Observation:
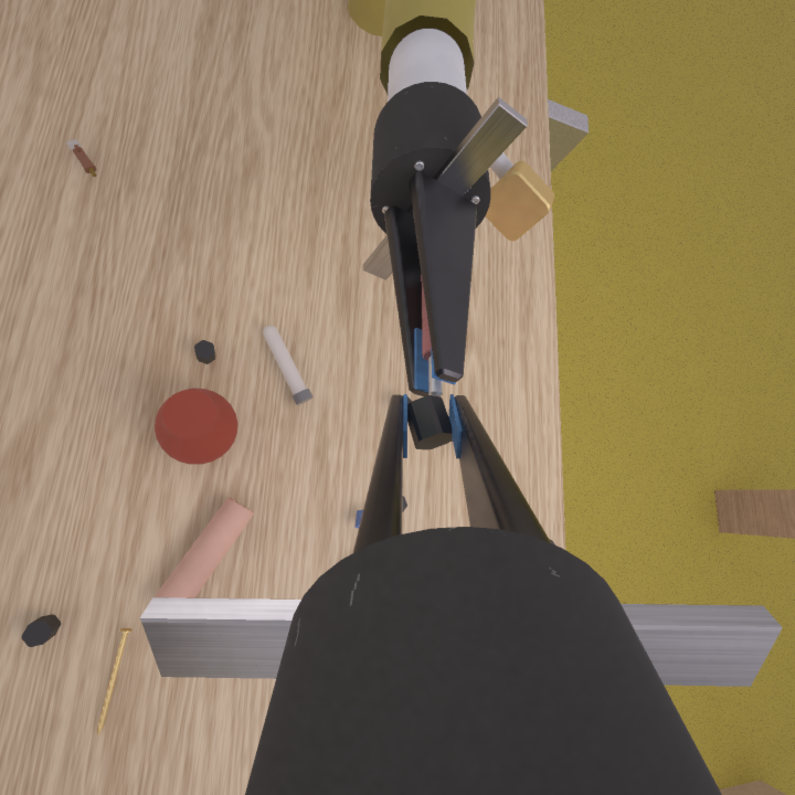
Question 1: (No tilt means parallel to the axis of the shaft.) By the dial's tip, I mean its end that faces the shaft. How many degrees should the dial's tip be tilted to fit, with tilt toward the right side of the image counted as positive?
15°
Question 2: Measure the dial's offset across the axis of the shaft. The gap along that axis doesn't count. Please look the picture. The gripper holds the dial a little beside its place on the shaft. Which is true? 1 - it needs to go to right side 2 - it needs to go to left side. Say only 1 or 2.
1
